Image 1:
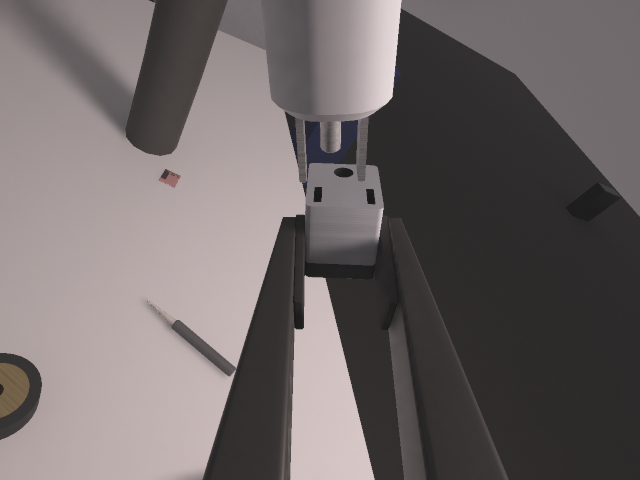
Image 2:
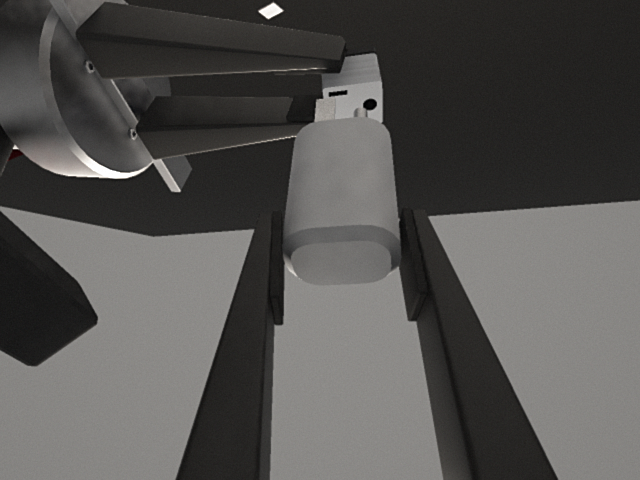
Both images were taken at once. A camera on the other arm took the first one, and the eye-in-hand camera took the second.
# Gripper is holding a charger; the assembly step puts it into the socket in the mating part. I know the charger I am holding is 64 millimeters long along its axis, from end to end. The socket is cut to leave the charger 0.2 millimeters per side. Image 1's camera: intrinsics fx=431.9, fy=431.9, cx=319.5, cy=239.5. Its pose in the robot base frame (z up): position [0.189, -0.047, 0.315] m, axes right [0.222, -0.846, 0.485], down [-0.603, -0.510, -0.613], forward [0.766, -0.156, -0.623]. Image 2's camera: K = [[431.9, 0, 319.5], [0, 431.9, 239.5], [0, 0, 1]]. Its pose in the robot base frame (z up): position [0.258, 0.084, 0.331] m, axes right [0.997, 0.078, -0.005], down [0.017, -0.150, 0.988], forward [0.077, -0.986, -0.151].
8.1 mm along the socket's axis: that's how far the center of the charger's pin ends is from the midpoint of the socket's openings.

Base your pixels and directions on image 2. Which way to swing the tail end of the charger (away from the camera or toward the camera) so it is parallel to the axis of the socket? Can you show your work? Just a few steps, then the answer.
Tip at (343, 114)
50 mm back along its center line: (341, 223)
If it were straight, that would be at (355, 228)
The difference has a component of 6.1 px toward the camera
At about 2.26 px/mm, that's 6.1 / 2.26 = 2.7 mm
Its tail end leans asin(2.7 / 50) = 3° that way, so its tip points away from the camera
=> away

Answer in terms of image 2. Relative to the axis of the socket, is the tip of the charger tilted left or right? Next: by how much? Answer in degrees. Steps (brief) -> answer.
Tip at (343, 114)
50 mm back along its center line: (341, 223)
If it were straight, that would be at (355, 228)
The difference has a component of 12.5 px left
At about 3.66 px/mm, that's 12.5 / 3.66 = 3.4 mm
Its tail end leans asin(3.4 / 50) = 4° that way, so its tip points right
=> 4° right

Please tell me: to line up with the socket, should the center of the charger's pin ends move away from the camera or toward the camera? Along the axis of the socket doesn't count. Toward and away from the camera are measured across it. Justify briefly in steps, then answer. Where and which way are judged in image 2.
Image 2: tip at (343, 114), socket at (353, 106)
Image 1: tip at (331, 162), socket at (343, 184)
Let g be the gap along the axis, d the offset away from image 2's camera, and s the offset to the right in image 2
s ≈ -3.9 mm
In image 2 it looks 1.9 mm out along the axis: 0.6 g + 0.8 d + 0.02 s = 1.9
In image 1 it looks 4.8 mm out along the axis: 0.86 g + 0.04 d + 0.51 s = 4.8
Solving: g = 8.1 mm, d = -3.6 mm
=> away
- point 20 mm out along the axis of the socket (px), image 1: (349, 106)
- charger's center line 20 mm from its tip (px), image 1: (330, 76)
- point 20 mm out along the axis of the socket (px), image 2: (358, 143)
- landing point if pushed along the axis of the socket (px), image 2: (341, 99)
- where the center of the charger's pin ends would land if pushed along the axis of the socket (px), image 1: (329, 192)

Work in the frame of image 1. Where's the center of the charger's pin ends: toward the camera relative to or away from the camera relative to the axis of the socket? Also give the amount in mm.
4.1 mm toward

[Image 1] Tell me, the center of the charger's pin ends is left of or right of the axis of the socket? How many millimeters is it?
3.4 mm left

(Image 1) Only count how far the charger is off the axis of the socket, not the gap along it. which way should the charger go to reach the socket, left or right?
right
